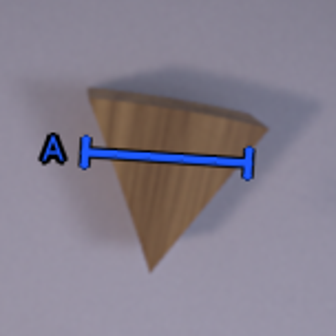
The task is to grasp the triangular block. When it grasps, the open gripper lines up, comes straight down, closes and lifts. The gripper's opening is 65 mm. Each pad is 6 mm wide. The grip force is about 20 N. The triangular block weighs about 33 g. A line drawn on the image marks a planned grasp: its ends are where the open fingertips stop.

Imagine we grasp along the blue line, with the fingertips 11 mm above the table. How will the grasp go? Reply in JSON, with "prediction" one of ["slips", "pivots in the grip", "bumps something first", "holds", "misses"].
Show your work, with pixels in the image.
Open fingertips: (85, 152) and (248, 163)
Way in: clear.
The fingers overlap it by 12 mm from their tips.
Width at the pads: 48 mm
Once gripped, the pads press on it about 25° from head-on.
Weight: about 33 g
Center of mass: (166, 160), 2 mm horizontally from the middle of where it's gripped
The pads can hold that.
Answer: {"prediction": "holds"}
